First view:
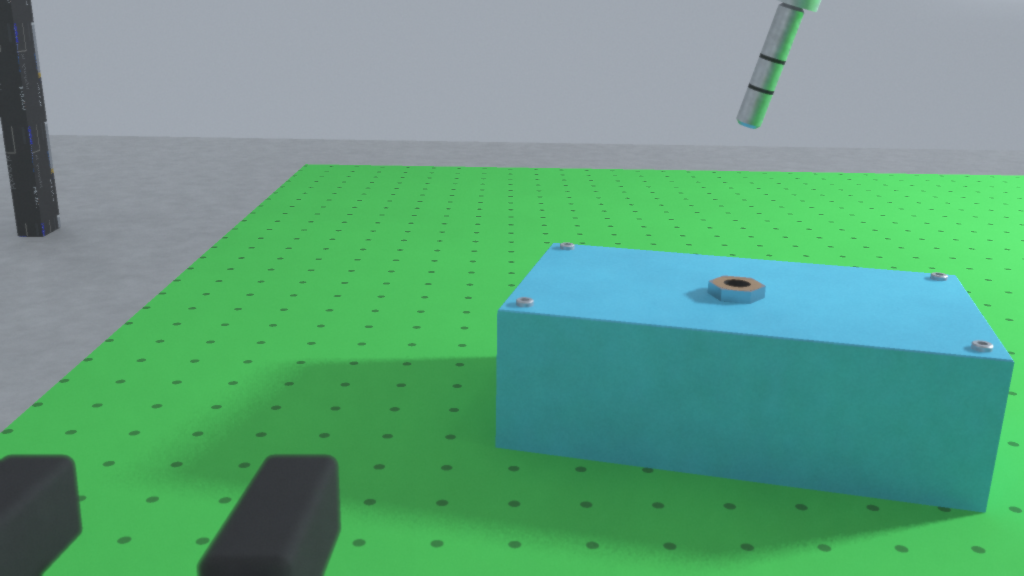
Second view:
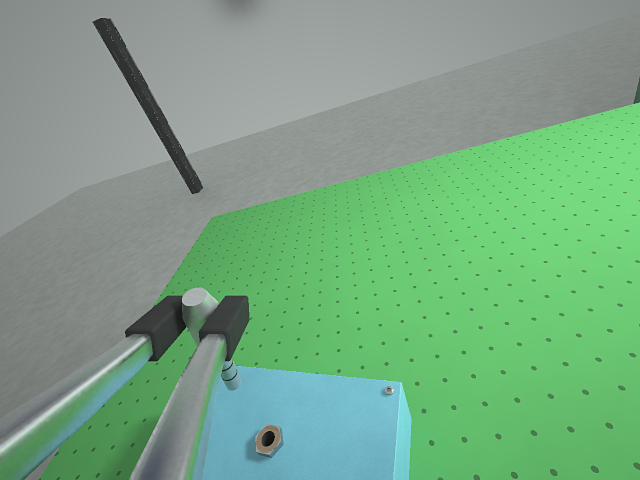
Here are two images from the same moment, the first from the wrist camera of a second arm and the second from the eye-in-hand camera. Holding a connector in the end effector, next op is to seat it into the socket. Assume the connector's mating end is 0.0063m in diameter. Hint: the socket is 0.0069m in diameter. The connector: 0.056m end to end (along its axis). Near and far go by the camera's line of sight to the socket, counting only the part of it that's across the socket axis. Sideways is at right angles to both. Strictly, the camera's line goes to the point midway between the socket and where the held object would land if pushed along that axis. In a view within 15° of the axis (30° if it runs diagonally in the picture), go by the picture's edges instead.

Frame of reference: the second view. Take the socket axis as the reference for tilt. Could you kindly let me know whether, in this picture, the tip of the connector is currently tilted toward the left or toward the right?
The tip is tilted toward the left.
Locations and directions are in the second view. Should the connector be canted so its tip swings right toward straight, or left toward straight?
Right
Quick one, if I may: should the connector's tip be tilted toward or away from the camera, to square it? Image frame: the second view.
Toward
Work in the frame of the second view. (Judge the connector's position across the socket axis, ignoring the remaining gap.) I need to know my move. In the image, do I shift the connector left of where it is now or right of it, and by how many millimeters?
Left of it, 3.1 mm
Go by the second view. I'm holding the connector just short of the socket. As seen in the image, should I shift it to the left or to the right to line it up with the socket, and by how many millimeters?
To the left, 3.1 mm
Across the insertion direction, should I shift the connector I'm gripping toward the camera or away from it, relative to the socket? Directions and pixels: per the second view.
I should shift it toward the camera.
